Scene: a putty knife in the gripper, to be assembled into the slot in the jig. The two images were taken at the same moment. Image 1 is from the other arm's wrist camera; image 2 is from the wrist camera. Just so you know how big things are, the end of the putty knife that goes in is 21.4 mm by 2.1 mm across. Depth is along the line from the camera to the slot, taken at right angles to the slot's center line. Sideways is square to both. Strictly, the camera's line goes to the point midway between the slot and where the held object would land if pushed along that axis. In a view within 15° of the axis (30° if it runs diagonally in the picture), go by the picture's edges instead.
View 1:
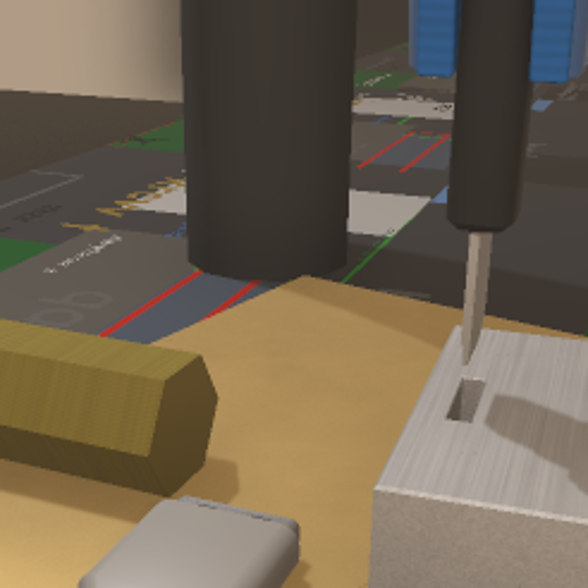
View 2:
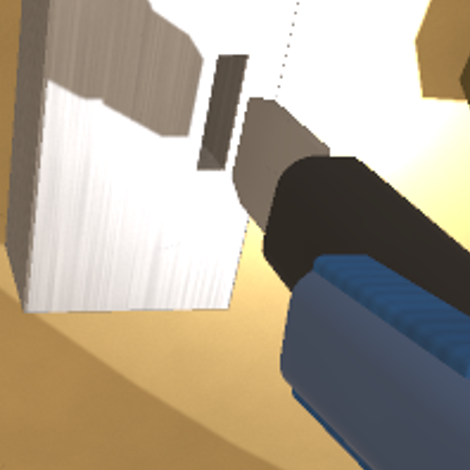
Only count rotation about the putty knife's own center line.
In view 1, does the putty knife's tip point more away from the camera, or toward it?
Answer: Away
